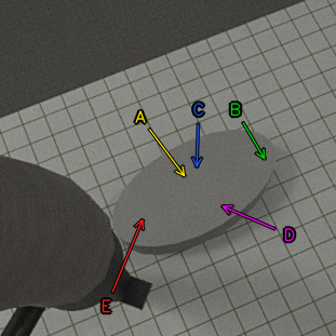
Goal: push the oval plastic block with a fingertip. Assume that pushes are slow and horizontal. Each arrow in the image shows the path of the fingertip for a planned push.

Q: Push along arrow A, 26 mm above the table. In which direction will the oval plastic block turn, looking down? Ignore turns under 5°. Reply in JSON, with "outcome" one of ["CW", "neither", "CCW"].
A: {"outcome": "neither"}
